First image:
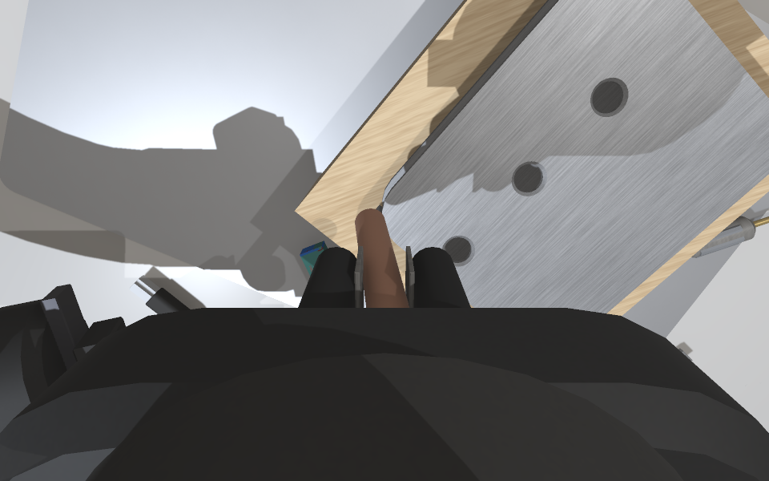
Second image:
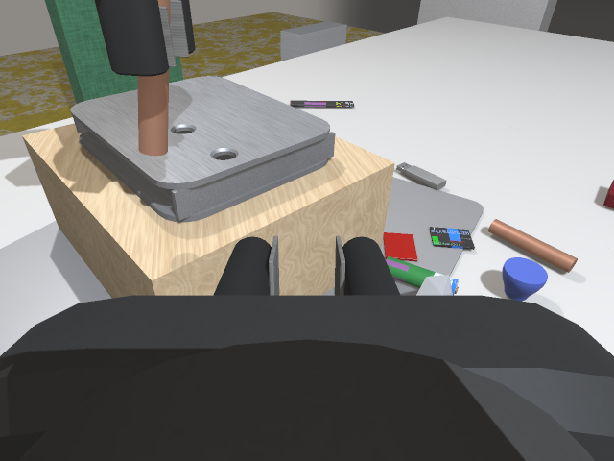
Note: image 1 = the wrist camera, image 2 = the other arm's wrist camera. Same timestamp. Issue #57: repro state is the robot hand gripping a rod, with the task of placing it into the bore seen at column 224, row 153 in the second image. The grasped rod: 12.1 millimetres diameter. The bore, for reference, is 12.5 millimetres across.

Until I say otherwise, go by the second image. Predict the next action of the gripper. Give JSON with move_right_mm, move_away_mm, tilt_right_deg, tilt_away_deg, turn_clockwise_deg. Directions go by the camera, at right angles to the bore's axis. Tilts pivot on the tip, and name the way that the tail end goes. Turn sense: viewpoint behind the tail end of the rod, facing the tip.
{"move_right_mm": 33.2, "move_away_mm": 28.8, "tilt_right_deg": -10, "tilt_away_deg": -3, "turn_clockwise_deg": 0}
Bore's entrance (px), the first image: (458,251)
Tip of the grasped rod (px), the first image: (370,222)
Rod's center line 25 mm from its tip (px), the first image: (376,253)
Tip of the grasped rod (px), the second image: (153,150)
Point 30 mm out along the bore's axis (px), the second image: (218,99)
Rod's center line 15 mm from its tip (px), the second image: (153,117)
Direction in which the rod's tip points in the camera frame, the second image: [-0.18, 0.85, 0.50]
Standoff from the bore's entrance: 19.1 mm
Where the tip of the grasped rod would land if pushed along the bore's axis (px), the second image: (161,187)
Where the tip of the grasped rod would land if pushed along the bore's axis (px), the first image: (371,209)
